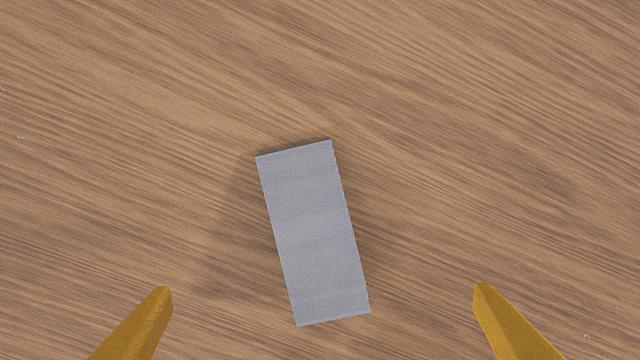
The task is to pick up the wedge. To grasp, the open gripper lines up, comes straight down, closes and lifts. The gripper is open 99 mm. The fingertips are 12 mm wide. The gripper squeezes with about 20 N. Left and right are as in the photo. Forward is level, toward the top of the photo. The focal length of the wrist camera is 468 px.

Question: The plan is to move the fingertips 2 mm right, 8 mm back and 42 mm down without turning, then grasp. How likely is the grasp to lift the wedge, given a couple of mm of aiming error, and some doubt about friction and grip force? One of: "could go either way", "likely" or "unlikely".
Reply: likely
